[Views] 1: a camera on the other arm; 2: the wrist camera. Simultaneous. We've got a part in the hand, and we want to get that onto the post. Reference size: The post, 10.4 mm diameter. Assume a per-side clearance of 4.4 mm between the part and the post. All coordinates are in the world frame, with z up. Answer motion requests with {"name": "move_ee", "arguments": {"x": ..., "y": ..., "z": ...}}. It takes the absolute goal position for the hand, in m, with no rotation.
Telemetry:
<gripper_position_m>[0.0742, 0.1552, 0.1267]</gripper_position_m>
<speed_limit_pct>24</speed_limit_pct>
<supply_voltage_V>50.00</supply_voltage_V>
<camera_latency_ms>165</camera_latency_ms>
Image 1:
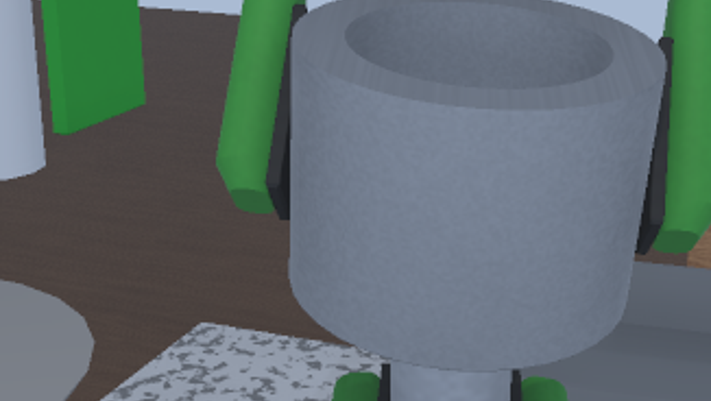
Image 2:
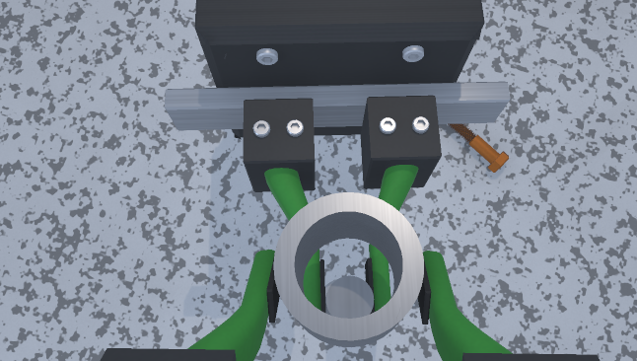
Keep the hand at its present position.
{"name": "move_ee", "arguments": {"x": 0.0742, "y": 0.1552, "z": 0.1267}}
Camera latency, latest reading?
165 ms
